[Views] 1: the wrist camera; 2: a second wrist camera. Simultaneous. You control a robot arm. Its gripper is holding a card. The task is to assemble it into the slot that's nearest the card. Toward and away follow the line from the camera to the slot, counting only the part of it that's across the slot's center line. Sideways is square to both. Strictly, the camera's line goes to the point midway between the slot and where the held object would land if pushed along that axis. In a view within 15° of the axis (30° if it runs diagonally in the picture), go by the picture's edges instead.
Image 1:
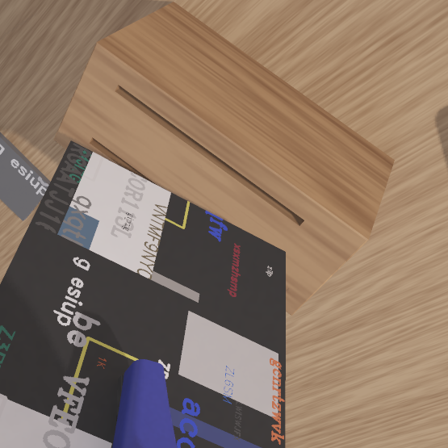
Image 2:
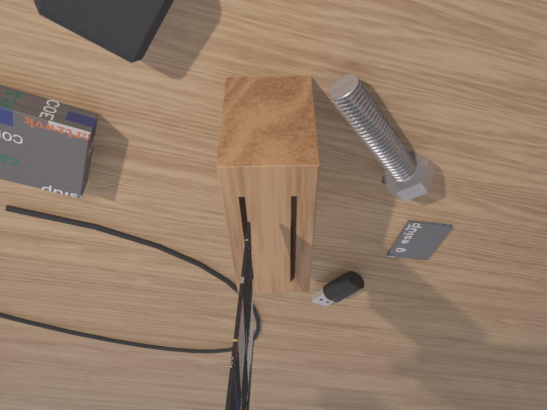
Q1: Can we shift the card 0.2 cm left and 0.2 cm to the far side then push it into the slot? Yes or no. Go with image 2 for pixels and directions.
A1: No. Tilt the card's tail end 2° right and 17° to the far side, pivoting on its tip. Then make that move, and push it straight in.
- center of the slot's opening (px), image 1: (208, 154)
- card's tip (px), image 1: (181, 198)
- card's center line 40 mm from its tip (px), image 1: (152, 335)
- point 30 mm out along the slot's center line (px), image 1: (156, 212)
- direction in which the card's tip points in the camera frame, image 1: [0.15, -0.64, 0.75]
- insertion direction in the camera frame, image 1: [0.41, -0.49, 0.76]
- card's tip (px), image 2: (251, 285)
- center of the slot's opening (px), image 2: (247, 245)
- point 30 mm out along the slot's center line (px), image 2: (244, 319)
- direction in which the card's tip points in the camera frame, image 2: [0.02, -0.54, 0.84]
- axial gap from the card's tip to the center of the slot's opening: 1.8 cm
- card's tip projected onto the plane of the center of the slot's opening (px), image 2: (252, 242)
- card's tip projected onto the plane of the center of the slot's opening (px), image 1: (210, 165)

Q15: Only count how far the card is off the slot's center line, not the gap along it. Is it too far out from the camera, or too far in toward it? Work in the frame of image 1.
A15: Too far out from the camera, 2 mm.

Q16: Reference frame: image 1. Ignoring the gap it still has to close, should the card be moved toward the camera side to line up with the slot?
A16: Yes
